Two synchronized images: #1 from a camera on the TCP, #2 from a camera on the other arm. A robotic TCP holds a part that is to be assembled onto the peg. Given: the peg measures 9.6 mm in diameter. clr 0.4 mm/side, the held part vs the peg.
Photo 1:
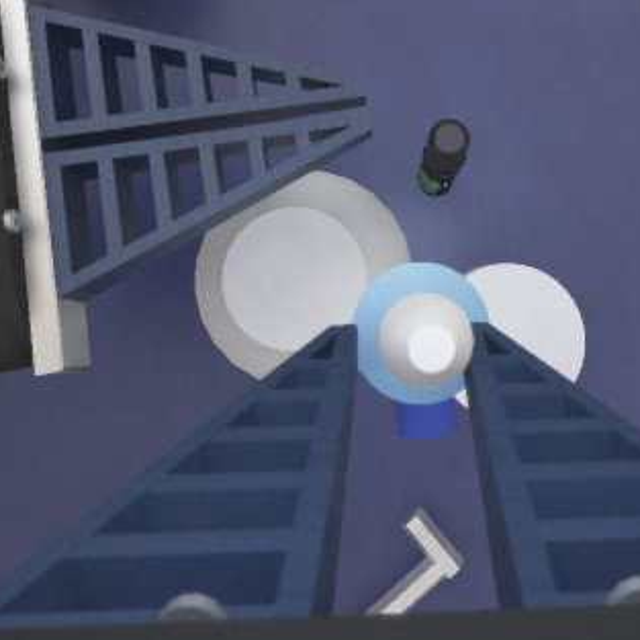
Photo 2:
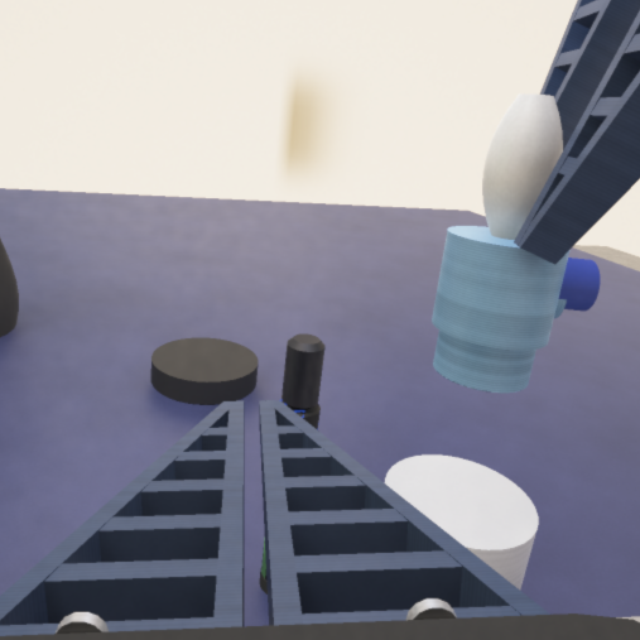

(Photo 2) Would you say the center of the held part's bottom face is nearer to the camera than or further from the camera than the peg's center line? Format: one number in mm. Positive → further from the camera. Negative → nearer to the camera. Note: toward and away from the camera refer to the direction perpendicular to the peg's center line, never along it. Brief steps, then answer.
Bottom at (479, 373), peg at (306, 338)
Gap along the axis ≈ 0.5 mm
Pushed straight on, it lands at (479, 375)
Its miss has a component of 6.0 px nearer to the camera
Scale that way ≈ 1.58 px/mm
Offset = 6.0 / 1.58 = 3.8 mm
Answer: -3.8
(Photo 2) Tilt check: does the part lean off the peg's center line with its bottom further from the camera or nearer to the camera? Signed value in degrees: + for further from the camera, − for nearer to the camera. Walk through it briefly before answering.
If it were straight, the part would be seen about 68° from end-on
It's seen about 69° from end-on
Its back end leans 69 - 68 = 1° further from the camera, so its bottom points nearer to the camera
Answer: -1
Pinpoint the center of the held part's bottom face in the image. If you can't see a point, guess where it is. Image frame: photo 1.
(413, 321)
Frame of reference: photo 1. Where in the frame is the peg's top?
(449, 138)
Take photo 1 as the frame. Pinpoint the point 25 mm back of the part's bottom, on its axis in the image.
(419, 329)
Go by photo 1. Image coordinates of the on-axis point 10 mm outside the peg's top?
(452, 130)
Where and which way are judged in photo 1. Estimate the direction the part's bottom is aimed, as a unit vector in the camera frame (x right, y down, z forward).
[-0.08, 0.10, 0.99]
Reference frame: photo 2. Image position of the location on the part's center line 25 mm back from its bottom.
(500, 268)
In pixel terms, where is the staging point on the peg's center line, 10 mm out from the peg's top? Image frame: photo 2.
(311, 301)
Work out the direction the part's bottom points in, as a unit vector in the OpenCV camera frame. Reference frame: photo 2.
[-0.09, 0.95, 0.29]
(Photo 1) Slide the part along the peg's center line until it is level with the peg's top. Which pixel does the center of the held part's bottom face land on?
(413, 321)
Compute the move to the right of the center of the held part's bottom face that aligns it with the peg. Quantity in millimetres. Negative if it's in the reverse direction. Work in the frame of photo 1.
8.0
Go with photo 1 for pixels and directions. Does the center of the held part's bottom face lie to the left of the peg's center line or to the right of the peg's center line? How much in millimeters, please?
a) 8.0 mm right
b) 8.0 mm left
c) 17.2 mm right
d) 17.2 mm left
b
